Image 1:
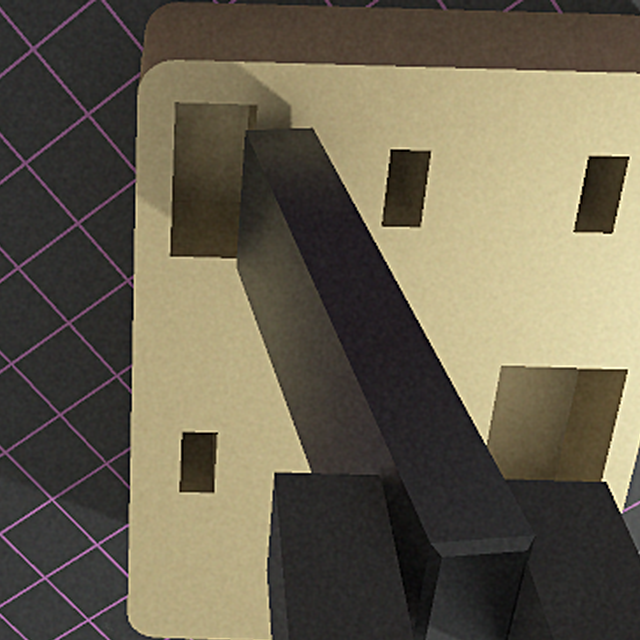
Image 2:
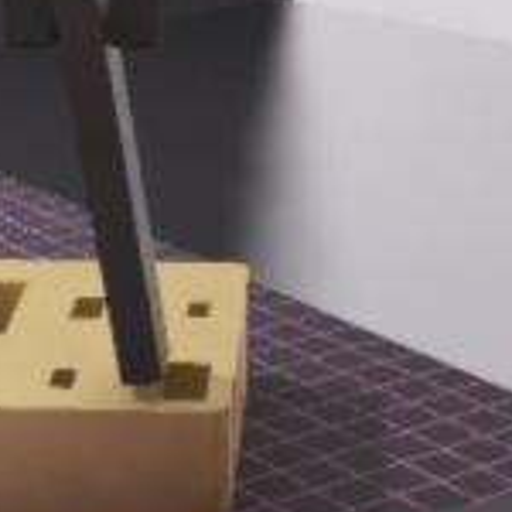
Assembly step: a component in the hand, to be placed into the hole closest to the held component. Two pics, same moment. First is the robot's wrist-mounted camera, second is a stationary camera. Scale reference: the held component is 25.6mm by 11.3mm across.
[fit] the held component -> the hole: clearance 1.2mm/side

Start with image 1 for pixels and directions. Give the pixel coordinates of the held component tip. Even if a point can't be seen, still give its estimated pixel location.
[272, 196]

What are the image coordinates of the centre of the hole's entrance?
[212, 182]

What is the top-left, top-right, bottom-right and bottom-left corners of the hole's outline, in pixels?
[175, 102], [257, 104], [247, 258], [169, 256]

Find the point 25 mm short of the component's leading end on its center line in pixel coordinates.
[304, 270]

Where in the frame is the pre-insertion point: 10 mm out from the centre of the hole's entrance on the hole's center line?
[212, 205]

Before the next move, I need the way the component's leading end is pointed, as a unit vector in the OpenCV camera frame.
[-0.12, -0.59, 0.80]

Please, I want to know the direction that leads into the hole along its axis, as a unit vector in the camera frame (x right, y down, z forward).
[0.04, -0.52, 0.85]

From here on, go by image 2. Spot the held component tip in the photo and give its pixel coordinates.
[146, 371]

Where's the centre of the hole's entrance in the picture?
[184, 381]

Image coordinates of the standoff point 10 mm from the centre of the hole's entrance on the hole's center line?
[183, 345]

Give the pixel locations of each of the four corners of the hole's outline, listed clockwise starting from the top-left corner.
[163, 362], [212, 363], [205, 401], [154, 400]

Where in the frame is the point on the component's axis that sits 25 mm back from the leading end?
[130, 281]

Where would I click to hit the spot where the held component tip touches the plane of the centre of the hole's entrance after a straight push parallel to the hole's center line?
[146, 378]

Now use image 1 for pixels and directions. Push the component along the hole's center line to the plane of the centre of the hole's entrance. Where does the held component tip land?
[271, 192]

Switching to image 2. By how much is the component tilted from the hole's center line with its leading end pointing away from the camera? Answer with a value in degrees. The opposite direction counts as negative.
-6

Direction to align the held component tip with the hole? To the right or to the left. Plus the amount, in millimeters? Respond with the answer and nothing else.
10.1 mm right

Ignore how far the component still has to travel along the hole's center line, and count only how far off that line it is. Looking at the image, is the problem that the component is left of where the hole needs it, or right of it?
It's left of it.

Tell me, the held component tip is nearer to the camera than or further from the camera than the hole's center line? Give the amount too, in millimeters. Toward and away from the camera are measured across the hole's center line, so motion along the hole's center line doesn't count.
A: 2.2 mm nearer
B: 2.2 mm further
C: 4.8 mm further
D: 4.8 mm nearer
B

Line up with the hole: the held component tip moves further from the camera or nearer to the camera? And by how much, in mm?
2.2 mm nearer

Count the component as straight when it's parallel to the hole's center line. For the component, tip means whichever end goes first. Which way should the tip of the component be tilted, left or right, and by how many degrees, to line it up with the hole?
Left, 9 degrees

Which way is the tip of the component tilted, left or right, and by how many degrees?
Right, 9 degrees
